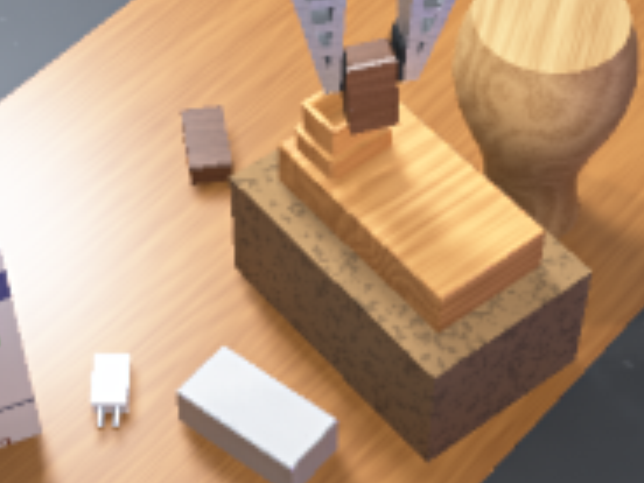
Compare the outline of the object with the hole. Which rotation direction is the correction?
Counterclockwise
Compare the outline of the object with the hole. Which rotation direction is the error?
Clockwise
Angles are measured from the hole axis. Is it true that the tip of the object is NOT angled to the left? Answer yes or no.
yes
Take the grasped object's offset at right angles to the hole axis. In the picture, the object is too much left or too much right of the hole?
Too much right
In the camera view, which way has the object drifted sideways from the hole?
To the right
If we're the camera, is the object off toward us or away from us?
toward us
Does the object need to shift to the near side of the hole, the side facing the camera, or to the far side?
far
